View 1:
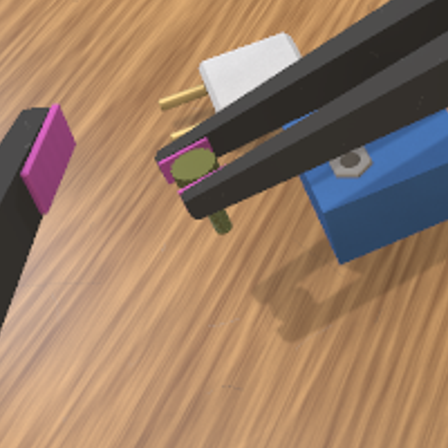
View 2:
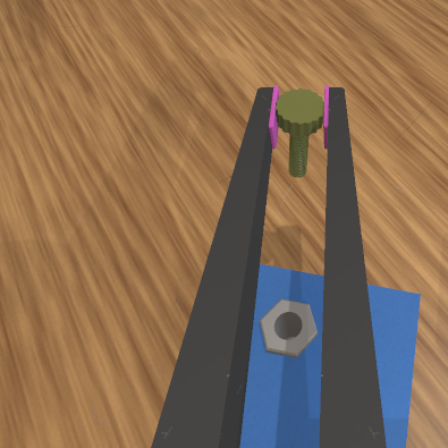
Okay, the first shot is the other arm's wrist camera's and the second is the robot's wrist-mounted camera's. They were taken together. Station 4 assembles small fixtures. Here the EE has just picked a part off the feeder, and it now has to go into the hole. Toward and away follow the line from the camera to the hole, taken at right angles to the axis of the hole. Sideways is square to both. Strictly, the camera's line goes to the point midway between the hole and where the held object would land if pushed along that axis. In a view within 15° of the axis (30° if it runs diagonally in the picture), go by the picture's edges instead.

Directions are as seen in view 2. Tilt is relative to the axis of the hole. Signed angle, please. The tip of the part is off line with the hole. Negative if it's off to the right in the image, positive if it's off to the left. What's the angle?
5°
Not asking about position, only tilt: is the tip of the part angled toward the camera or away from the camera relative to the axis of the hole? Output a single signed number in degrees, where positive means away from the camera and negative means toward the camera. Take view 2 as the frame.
1
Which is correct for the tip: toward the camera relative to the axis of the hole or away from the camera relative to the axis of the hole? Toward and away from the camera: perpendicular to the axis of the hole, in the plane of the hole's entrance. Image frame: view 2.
Away
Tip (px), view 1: (224, 228)
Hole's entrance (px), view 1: (350, 160)
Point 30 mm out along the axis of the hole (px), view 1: (330, 86)
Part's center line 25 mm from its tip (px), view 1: (193, 165)
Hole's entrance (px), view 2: (288, 325)
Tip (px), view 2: (297, 171)
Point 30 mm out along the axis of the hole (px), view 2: (275, 258)
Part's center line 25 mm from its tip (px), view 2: (300, 106)
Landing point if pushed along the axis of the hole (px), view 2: (298, 175)
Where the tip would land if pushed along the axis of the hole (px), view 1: (226, 232)
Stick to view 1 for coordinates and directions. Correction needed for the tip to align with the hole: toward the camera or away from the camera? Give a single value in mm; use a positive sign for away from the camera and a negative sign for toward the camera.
10.6
